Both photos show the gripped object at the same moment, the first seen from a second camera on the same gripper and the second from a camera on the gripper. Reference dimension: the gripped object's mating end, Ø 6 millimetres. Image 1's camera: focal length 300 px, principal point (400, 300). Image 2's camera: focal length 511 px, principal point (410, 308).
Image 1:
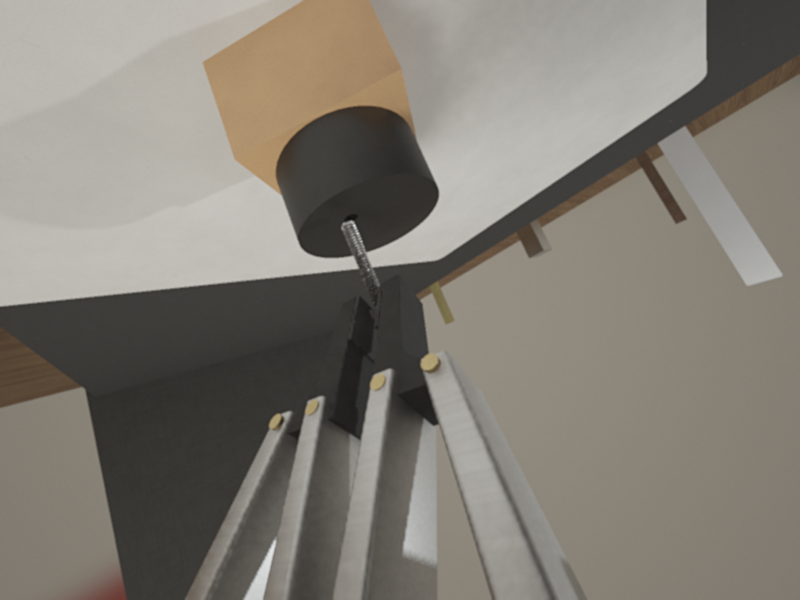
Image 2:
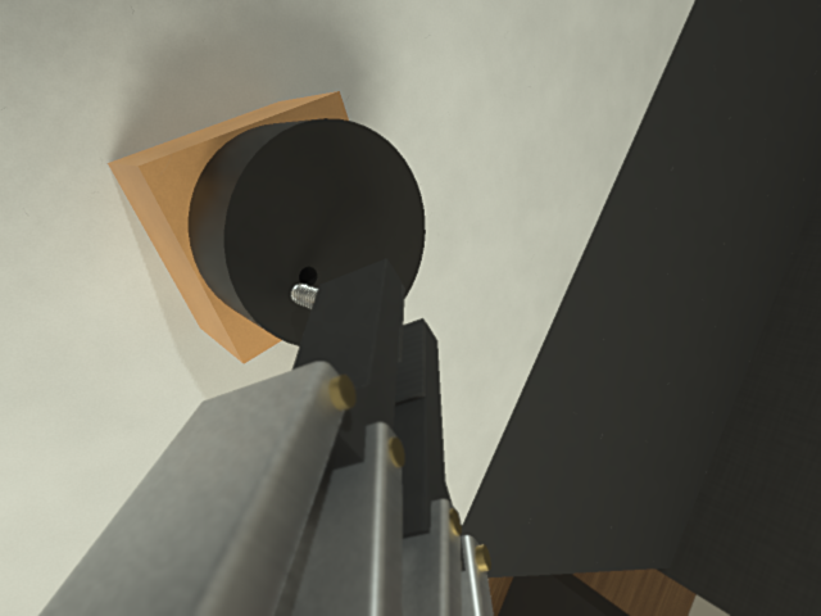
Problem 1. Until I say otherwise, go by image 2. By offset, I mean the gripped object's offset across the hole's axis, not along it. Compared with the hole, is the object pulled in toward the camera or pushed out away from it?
Pulled in

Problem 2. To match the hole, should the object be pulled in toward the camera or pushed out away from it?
Pushed out

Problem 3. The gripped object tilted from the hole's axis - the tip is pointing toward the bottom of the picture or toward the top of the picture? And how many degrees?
down, 3°

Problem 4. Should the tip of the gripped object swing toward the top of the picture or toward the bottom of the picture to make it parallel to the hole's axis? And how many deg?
up, 3°

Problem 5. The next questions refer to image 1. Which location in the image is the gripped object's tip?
(347, 224)

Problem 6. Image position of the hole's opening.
(350, 218)

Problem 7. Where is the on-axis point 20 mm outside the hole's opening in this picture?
(366, 257)

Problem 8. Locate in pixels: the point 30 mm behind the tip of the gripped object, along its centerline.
(374, 288)

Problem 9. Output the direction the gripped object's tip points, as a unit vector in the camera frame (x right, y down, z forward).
[-0.39, -0.91, 0.12]

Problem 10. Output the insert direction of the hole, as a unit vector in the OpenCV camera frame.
[-0.37, -0.91, 0.17]

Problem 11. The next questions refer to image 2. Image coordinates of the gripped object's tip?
(299, 293)

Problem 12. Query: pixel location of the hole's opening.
(308, 276)

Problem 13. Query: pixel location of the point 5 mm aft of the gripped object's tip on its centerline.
(308, 296)

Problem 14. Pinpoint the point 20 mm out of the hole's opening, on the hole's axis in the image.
(342, 289)

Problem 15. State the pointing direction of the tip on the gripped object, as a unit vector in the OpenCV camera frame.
[-0.66, -0.20, 0.73]

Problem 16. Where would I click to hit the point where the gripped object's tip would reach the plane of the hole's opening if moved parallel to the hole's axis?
(291, 290)

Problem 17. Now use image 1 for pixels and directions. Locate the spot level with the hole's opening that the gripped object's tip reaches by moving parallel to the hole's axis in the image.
(343, 213)
